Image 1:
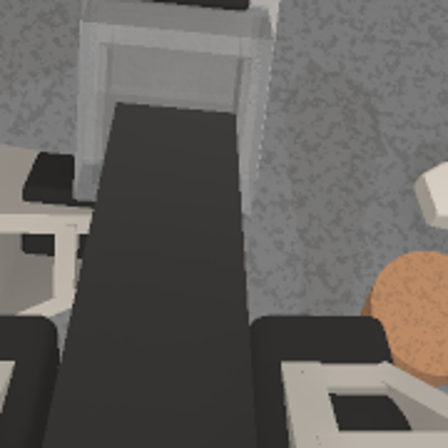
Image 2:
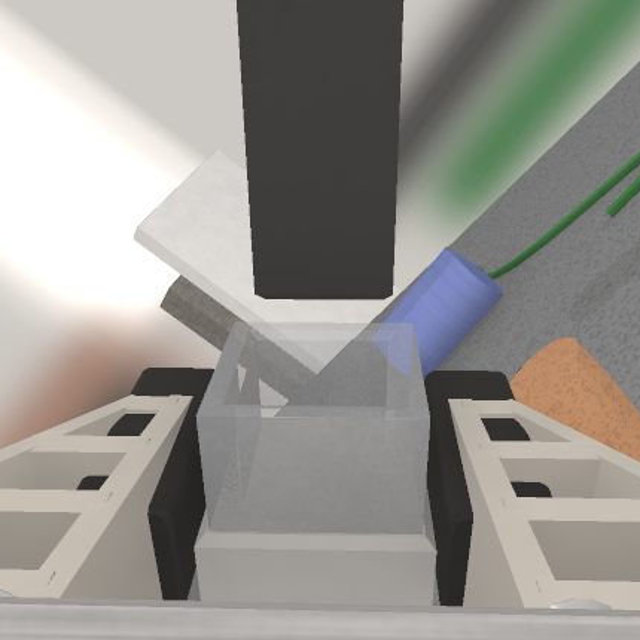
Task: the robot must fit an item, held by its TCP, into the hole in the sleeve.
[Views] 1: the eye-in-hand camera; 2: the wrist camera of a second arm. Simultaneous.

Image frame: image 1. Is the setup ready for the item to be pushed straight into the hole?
Yes. It's lined up and straight, so push it straight in.
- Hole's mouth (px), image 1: [169, 122]
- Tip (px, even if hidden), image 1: [171, 160]
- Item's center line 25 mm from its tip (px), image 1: [164, 252]
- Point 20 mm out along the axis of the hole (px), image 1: [164, 183]
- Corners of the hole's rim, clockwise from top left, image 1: [106, 51], [243, 64], [229, 189], [99, 178]
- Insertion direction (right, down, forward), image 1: [0.00, -0.48, 0.88]
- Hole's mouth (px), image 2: [318, 363]
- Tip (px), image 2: [326, 279]
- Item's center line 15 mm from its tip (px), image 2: [324, 139]
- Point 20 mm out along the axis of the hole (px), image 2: [315, 193]
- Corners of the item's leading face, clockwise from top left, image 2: [277, 261], [379, 261], [383, 300], [265, 299]
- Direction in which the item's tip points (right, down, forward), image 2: [0.01, 0.89, 0.45]
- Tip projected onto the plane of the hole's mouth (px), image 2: [327, 361]
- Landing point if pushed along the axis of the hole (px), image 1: [173, 130]
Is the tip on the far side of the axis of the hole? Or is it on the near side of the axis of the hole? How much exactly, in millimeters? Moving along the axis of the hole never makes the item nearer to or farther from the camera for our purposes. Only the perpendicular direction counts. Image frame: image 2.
0.5 mm to the far side
